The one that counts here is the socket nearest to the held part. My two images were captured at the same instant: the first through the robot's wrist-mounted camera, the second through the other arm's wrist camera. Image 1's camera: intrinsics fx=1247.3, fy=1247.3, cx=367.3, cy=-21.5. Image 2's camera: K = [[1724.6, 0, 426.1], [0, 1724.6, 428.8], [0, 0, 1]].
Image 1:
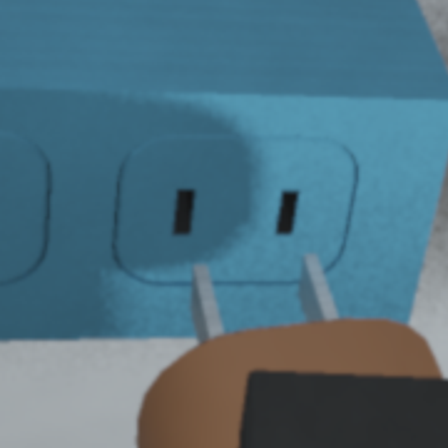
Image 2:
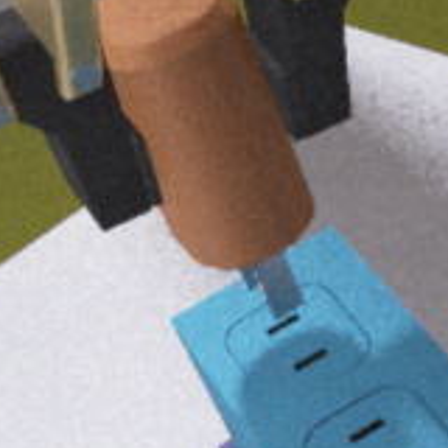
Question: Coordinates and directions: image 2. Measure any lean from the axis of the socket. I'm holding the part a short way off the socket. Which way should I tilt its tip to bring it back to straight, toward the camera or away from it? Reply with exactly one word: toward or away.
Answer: away

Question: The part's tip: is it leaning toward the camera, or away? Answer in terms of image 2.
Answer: toward

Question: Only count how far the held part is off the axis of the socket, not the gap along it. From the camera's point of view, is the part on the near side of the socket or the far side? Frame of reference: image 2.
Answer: The far side.

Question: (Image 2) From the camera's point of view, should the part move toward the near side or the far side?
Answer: Toward the near side.

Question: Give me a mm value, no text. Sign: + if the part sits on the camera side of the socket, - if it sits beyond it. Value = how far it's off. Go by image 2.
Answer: -1
